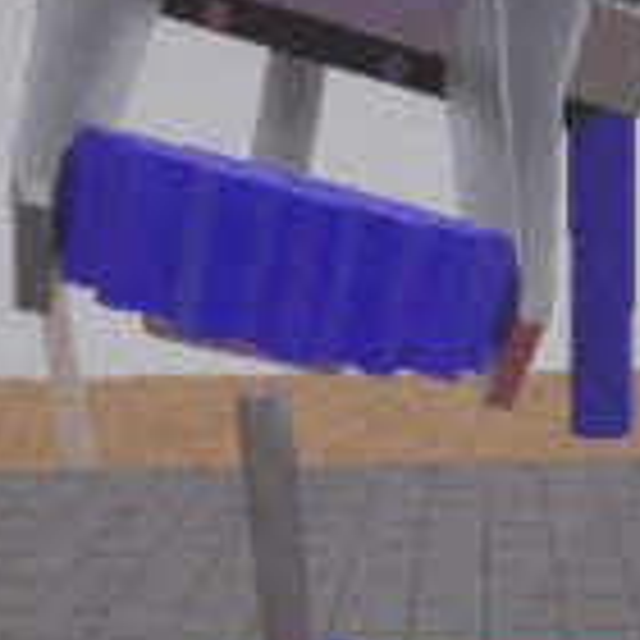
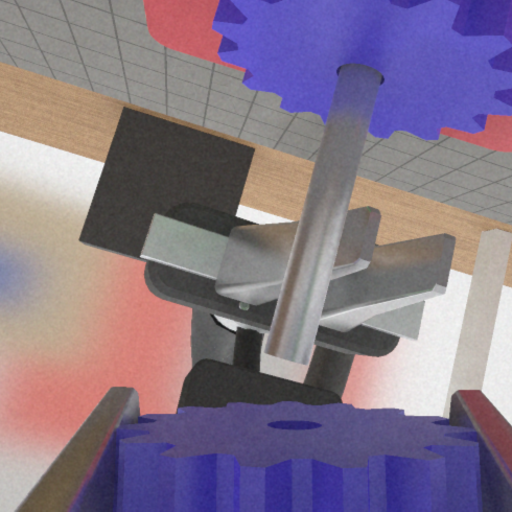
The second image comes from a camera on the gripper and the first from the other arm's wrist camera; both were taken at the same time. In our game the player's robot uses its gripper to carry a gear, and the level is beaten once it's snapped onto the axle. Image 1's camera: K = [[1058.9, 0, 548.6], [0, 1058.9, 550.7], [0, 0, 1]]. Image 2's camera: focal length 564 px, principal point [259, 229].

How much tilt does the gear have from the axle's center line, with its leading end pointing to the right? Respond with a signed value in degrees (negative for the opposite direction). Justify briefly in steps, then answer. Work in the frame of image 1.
Leading end at [284, 318]
10 mm back along its center line: [299, 238]
If it were straight, that would be at [276, 236]
The difference has a component of 21.9 px to the right
At about 8.34 px/mm, that's 21.9 / 8.34 = 2.6 mm
Its rear end leans asin(2.6 / 10) = 15° that way, so its leading end points to the left
Final answer: -15
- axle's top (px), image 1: [261, 391]
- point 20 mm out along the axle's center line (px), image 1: [244, 228]
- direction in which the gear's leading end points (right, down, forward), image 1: [-0.26, 0.92, 0.31]
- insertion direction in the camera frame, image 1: [0.00, 0.93, 0.37]
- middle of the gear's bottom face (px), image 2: [294, 424]
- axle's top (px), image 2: [285, 358]
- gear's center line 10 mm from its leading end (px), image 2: [294, 496]
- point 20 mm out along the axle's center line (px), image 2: [250, 492]
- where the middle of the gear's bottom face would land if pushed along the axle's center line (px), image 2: [309, 365]
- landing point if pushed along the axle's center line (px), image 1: [291, 388]

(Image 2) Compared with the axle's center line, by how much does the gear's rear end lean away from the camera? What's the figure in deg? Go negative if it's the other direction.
2

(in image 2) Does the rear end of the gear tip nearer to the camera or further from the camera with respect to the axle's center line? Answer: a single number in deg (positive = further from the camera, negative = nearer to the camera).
2
